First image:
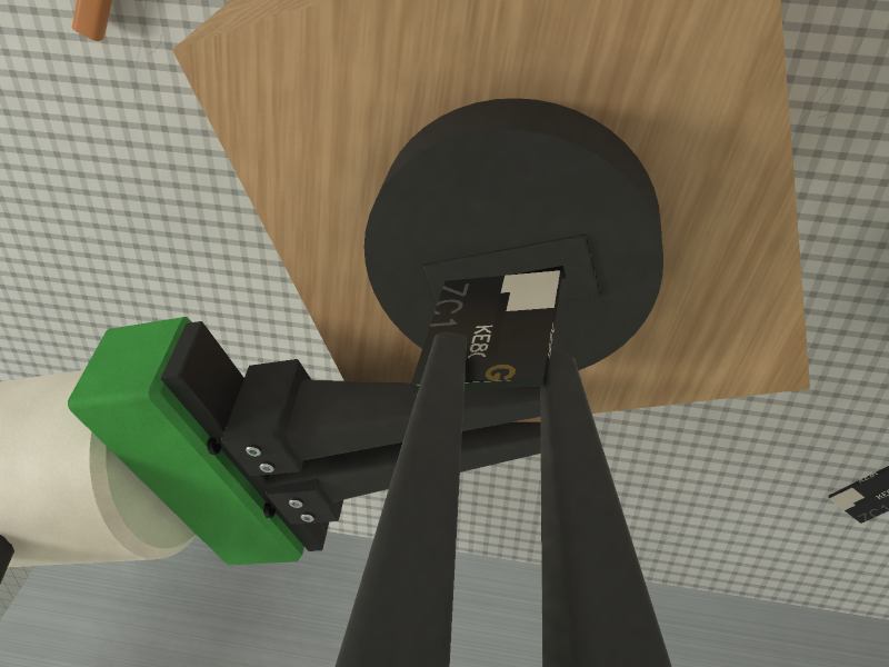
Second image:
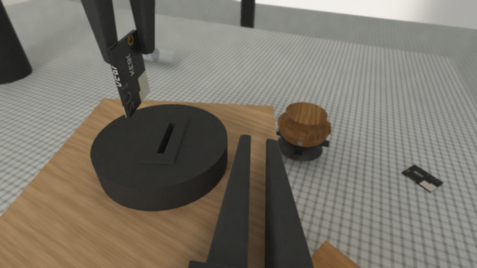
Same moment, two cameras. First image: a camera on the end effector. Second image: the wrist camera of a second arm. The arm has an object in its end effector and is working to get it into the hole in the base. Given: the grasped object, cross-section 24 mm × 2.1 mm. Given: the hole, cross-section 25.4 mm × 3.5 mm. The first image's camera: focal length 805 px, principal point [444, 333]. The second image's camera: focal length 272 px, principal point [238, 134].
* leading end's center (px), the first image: [502, 279]
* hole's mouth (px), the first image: [510, 281]
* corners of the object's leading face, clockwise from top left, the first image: [445, 280], [559, 269], [561, 278], [447, 288]
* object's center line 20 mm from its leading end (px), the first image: [487, 341]
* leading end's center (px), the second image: [138, 103]
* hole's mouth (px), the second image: [166, 137]
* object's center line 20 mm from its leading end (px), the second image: [129, 66]
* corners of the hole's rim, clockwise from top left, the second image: [169, 122], [175, 123], [163, 153], [156, 153]
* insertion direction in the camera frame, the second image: [-0.03, 0.79, 0.61]
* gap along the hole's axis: 17.4 mm
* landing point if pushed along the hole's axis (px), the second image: [145, 132]
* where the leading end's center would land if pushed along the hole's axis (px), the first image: [510, 234]
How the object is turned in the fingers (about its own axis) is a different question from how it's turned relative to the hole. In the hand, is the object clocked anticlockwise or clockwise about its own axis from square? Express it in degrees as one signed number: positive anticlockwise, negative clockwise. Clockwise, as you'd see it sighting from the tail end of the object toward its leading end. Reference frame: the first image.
23.4
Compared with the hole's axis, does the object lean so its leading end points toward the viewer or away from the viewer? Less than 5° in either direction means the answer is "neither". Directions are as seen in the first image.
neither
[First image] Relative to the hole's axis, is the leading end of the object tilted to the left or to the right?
right
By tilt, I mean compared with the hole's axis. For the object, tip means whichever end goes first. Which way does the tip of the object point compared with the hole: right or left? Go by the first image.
Right
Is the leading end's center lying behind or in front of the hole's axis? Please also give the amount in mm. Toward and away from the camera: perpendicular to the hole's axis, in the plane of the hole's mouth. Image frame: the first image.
12.6 mm in front
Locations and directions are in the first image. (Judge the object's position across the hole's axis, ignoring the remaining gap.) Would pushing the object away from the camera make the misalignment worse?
No
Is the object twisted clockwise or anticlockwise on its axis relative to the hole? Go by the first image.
clockwise
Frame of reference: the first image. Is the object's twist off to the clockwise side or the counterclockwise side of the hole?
clockwise
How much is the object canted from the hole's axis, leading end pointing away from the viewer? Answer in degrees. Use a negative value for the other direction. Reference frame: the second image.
1.7
